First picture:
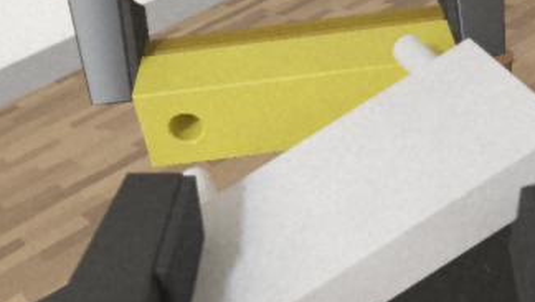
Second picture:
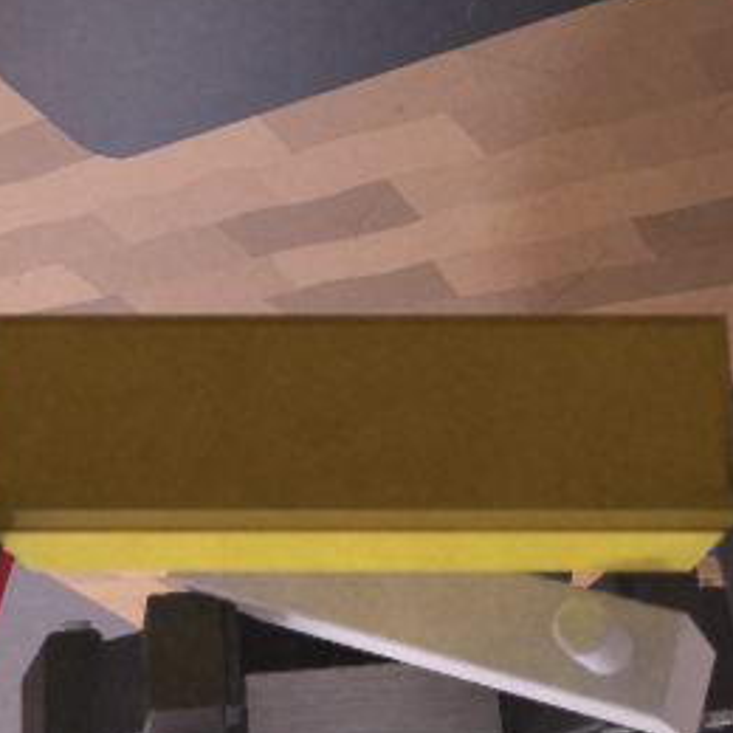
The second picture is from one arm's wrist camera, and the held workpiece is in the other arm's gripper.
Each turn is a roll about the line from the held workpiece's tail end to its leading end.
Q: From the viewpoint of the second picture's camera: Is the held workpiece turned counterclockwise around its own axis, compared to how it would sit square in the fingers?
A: no
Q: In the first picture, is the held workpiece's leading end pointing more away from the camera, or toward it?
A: away
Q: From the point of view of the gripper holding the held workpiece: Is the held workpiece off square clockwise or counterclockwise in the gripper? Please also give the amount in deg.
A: 23 degrees counterclockwise
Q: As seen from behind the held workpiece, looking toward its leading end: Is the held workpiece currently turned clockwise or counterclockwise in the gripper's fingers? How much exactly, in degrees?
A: 23 degrees counterclockwise
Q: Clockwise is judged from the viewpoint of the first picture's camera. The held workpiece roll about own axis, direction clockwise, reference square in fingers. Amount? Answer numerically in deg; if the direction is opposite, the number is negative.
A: -23
